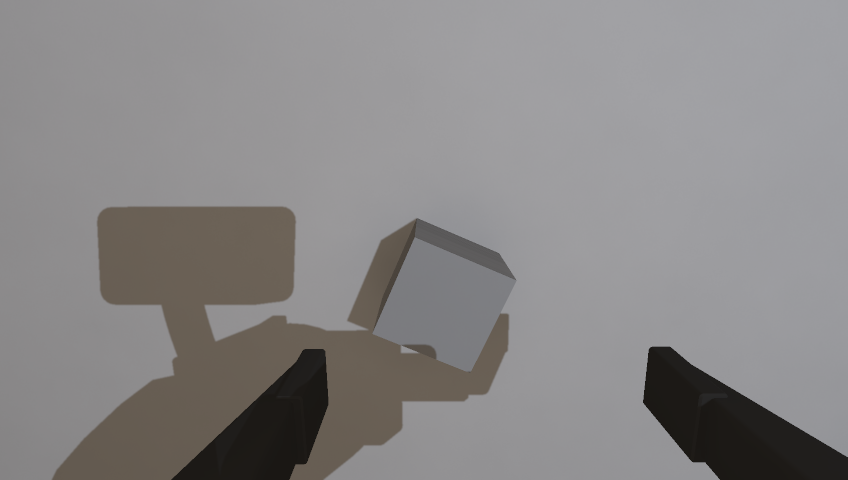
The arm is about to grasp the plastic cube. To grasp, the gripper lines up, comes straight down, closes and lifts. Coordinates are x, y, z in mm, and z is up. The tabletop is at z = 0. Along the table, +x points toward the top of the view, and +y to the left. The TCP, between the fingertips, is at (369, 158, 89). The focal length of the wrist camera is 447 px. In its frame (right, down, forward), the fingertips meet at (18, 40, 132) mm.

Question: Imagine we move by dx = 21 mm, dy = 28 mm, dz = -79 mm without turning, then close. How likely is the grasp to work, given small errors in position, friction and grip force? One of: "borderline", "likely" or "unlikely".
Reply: borderline
